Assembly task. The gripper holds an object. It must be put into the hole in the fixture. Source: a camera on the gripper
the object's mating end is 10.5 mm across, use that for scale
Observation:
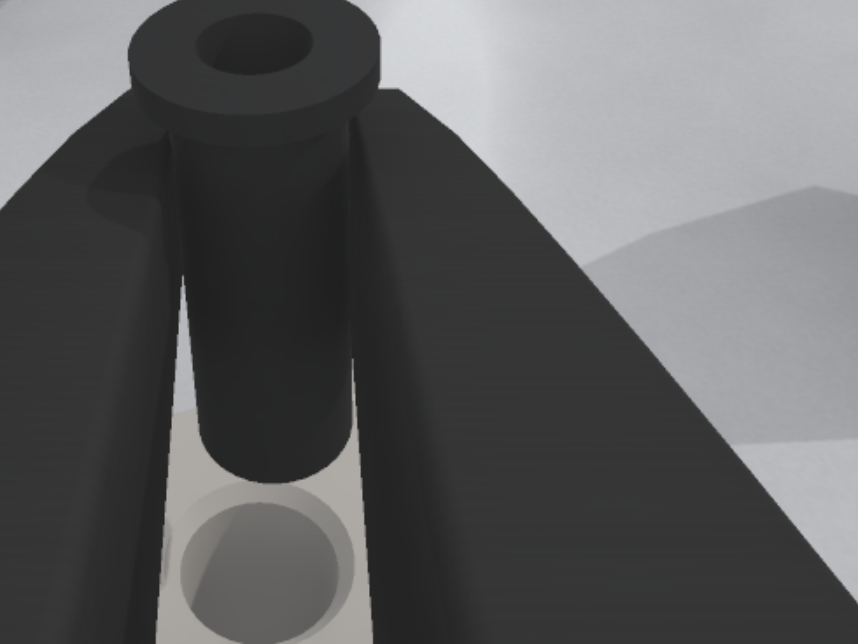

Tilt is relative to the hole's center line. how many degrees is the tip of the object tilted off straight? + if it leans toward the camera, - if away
-2°

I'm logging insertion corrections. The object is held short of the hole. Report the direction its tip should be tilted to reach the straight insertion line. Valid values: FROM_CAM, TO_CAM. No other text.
TO_CAM

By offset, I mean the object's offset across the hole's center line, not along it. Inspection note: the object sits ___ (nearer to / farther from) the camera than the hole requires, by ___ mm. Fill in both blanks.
Farther from, 3 mm

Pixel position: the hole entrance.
(259, 558)

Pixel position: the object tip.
(275, 418)

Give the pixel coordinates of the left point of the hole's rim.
(179, 558)

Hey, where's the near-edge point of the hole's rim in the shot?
(258, 634)

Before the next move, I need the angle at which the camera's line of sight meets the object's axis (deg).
41

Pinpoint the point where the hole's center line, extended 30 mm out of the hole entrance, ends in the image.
(258, 202)

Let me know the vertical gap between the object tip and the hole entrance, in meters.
0.010

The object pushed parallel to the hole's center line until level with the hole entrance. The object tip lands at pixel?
(274, 516)
